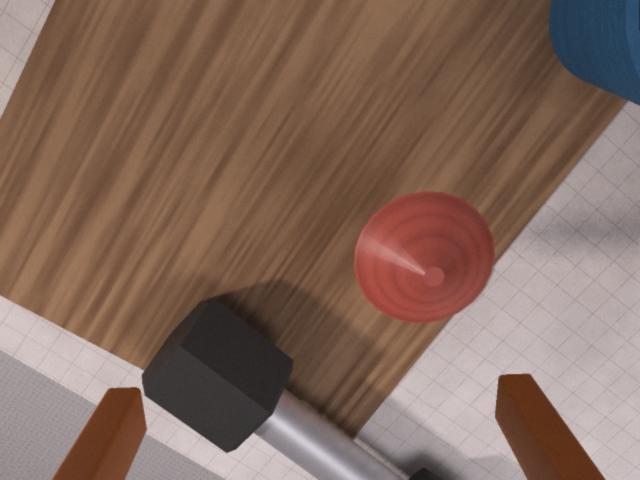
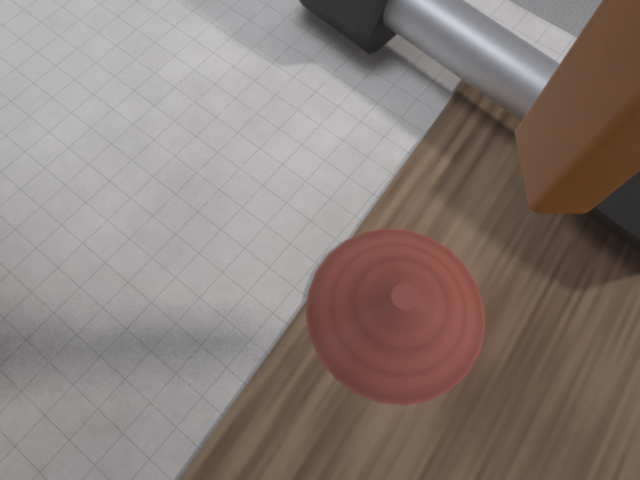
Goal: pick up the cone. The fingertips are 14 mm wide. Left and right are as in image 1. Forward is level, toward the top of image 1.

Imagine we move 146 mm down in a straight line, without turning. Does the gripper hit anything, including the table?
Yes
